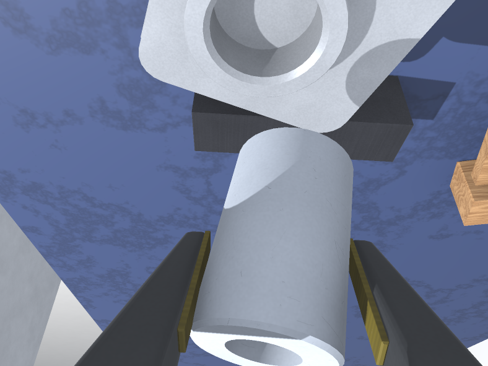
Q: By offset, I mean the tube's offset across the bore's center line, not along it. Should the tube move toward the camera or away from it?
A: toward
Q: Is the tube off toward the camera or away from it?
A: away
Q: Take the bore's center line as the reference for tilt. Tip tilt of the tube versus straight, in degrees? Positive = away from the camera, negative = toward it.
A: +3°
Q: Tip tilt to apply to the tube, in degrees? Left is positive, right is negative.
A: +10°
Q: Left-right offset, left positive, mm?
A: -7.1 mm
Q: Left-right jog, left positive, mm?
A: 7.1 mm
